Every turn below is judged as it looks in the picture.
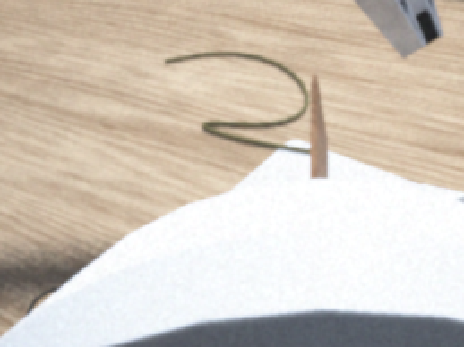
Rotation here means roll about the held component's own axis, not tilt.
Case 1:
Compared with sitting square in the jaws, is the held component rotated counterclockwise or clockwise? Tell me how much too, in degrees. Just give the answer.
counterclockwise, 7.5°

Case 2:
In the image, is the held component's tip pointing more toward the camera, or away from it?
away
